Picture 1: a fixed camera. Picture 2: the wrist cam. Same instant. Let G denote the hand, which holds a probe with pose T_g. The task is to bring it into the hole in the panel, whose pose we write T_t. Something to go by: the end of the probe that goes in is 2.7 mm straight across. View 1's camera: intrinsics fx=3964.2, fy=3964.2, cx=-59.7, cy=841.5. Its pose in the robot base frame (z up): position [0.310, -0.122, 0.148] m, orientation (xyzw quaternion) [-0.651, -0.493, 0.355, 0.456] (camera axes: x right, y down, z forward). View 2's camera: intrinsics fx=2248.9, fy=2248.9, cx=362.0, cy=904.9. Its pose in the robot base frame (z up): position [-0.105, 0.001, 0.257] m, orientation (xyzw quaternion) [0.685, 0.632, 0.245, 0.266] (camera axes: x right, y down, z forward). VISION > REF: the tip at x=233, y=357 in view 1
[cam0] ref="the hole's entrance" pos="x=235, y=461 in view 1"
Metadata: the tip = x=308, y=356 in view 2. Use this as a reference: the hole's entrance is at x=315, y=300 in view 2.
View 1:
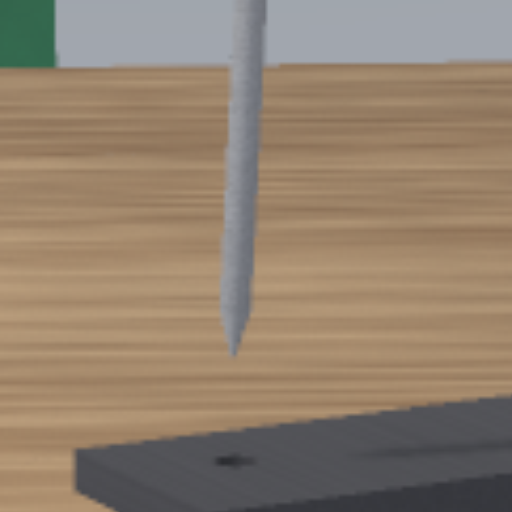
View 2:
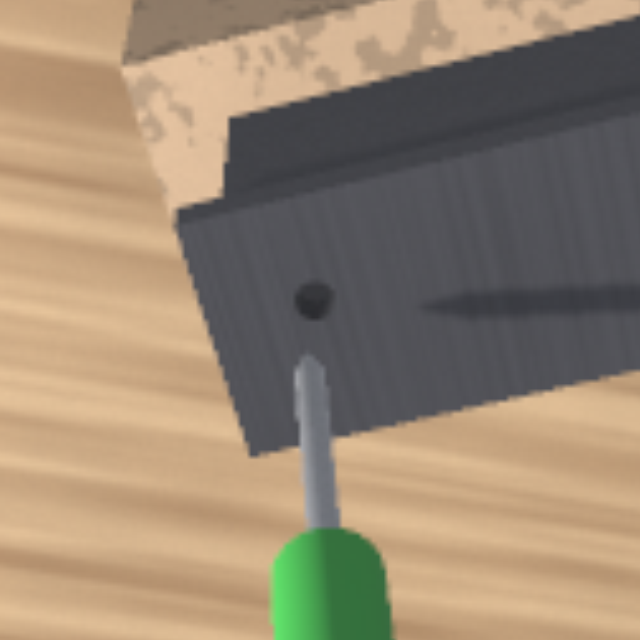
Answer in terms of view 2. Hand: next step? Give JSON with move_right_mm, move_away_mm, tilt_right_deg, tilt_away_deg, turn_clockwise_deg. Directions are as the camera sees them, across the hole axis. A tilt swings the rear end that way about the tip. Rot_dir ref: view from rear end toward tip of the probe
{"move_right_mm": 0.5, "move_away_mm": -0.6, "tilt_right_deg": -3, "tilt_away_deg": 4, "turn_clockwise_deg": 0}
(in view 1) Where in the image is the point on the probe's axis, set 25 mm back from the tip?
x=247, y=60
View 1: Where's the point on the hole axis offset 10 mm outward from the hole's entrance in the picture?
x=237, y=347
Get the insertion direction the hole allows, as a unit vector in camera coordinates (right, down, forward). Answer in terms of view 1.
[0.01, 0.94, 0.33]
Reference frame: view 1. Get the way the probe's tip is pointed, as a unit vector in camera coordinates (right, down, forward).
[-0.03, 0.97, 0.26]
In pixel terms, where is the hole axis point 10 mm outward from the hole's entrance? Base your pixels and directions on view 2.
x=313, y=353
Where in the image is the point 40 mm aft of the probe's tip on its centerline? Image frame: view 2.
x=328, y=580
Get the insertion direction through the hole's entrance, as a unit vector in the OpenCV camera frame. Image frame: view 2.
[0.00, -0.67, 0.74]
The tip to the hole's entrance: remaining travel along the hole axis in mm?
9.3 mm
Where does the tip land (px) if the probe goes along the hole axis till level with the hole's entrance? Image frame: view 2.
x=310, y=306
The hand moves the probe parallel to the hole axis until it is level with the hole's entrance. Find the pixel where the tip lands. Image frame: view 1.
x=231, y=463
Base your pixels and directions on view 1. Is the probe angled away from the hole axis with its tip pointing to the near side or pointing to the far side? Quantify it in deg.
near side, 5 degrees
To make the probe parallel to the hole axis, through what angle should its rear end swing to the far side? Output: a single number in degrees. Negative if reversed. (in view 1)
-5
